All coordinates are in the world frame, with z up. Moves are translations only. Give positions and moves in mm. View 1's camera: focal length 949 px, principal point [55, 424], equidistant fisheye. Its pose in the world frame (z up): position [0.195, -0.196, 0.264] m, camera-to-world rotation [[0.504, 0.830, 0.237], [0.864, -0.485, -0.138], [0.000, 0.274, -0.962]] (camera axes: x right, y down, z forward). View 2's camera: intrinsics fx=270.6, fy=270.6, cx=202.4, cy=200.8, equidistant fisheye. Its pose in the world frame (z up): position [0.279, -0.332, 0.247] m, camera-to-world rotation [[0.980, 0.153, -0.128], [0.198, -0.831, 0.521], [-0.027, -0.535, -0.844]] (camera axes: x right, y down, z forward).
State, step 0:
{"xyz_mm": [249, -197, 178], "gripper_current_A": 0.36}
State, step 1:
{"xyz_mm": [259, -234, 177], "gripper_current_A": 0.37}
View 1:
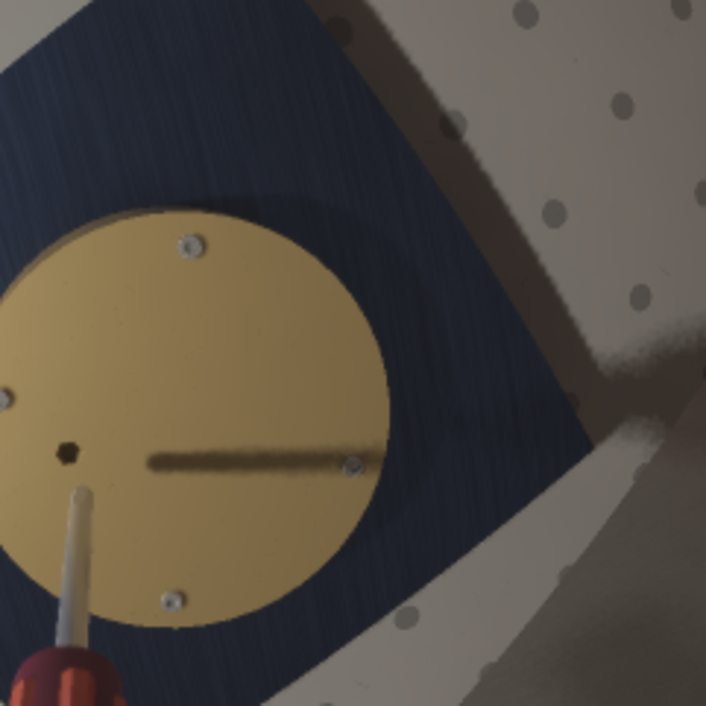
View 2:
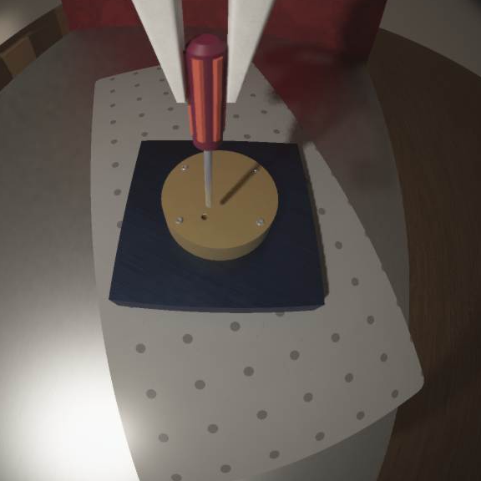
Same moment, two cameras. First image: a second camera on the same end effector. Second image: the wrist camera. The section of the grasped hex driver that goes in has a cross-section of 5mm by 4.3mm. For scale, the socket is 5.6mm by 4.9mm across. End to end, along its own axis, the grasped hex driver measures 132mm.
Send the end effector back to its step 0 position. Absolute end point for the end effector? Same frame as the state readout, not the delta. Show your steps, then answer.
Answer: Now at [259, -234, 177]
Move by [-10, 37, 1]
x: 259 - 10 = 249
y: -234 + 37 = -197
z: 177 + 1 = 178
Final answer: [249, -197, 178]

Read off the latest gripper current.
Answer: 0.37 A
